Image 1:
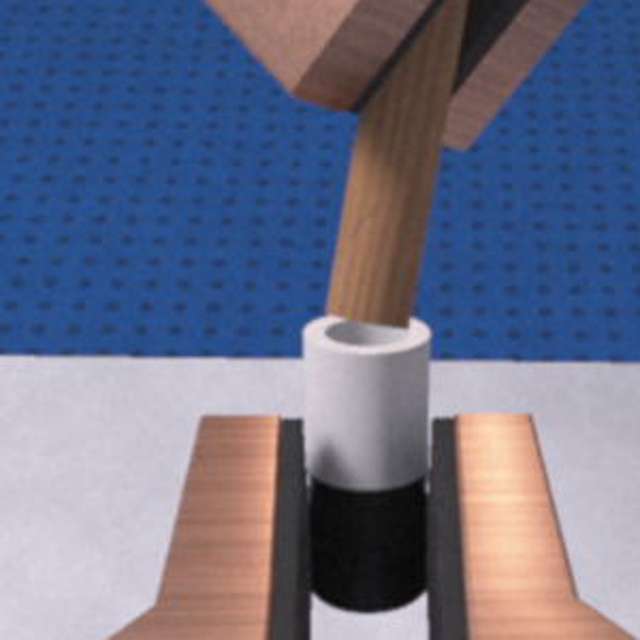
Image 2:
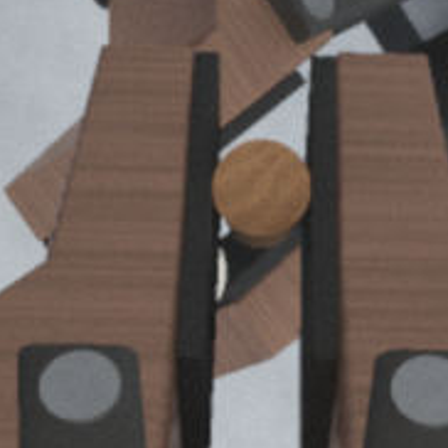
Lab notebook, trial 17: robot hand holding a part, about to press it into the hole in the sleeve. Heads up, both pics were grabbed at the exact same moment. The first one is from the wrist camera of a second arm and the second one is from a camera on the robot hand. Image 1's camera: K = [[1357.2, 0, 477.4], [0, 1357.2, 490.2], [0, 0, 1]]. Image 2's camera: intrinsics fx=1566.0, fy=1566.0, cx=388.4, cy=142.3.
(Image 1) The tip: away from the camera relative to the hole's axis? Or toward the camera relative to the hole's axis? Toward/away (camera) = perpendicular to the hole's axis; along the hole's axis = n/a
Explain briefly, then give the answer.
Image 1: tip at [367, 321], hole at [367, 332]
Image 2: tip at [261, 212], hole at [169, 272]
Let g be the gap along the axis, d the offset away from image 1's camera, and s the offset to the right in image 1
s ≈ 0.1 mm
In image 1 it looks 0.8 mm out along the axis: 0.94 g + 0.33 d = 0.8
In image 2 it looks 8.2 mm out along the axis: 0.26 g - 0.8 d - 0.54 s = 8.2
Solving: g = 4.0 mm, d = -9.0 mm
So: toward

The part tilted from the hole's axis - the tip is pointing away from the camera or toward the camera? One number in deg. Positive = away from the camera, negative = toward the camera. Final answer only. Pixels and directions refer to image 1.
-15

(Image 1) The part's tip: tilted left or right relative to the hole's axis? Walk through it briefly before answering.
Tip at [367, 321]
10 mm back along its center line: [390, 187]
If it were straight, that would be at [366, 188]
The difference has a component of 24.7 px right
At about 13.72 px/mm, that's 24.7 / 13.72 = 1.8 mm
Its rear end leans asin(1.8 / 10) = 10° that way, so its tip points left
So: left
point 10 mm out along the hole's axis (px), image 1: [365, 212]
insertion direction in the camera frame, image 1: [-0.03, 0.90, 0.43]
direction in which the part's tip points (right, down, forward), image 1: [-0.19, 0.97, 0.17]
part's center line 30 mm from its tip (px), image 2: [261, 194]
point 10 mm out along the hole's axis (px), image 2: [201, 271]
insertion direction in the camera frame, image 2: [-0.39, 0.08, 0.92]
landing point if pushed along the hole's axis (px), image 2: [247, 214]
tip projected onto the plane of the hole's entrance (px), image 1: [368, 370]

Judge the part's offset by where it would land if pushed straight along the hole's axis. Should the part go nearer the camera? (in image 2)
Yes
